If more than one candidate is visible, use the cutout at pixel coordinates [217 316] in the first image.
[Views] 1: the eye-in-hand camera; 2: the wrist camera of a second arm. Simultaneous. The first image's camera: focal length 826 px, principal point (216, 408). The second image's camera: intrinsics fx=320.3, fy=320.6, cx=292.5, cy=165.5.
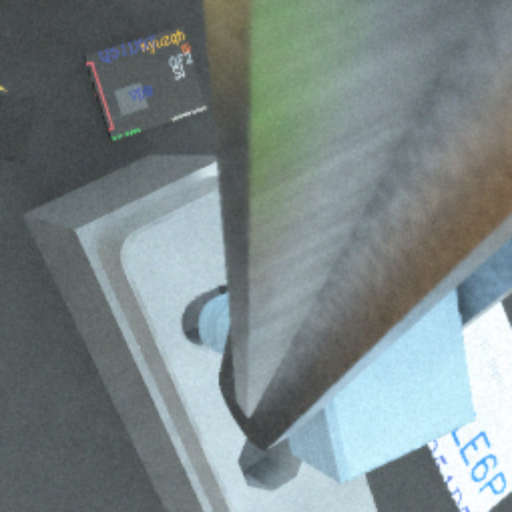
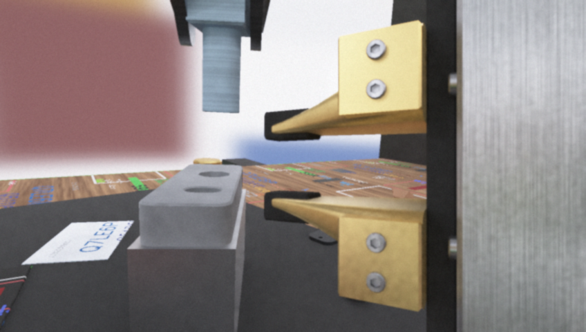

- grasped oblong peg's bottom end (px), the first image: (237, 318)
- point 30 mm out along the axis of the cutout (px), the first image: (280, 341)
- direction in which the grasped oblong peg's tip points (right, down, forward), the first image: [-0.41, -0.25, 0.88]
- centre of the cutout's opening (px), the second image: (203, 189)
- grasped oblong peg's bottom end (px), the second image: (221, 112)
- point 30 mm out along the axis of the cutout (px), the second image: (203, 127)
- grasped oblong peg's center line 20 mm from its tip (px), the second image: (221, 65)
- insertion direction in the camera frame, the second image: [-0.05, 0.99, 0.16]
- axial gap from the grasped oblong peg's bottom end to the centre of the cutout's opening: 37.4 mm
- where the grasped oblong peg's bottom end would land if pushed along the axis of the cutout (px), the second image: (220, 195)
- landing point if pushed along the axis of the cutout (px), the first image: (163, 289)
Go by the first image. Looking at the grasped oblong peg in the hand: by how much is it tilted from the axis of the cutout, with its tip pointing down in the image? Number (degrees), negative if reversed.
1
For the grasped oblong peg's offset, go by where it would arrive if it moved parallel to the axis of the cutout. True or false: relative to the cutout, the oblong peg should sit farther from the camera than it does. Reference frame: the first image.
True
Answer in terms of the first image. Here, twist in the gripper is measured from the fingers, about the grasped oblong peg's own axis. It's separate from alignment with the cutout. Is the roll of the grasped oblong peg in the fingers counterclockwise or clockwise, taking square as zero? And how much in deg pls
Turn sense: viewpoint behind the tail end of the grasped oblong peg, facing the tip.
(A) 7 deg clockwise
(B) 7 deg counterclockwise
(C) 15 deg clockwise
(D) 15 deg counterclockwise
A
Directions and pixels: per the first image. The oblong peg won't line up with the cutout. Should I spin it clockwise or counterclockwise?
Spin it 7° counterclockwise.
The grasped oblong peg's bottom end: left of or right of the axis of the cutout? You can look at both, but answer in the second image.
right
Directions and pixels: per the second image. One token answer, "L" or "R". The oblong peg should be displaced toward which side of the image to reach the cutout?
L
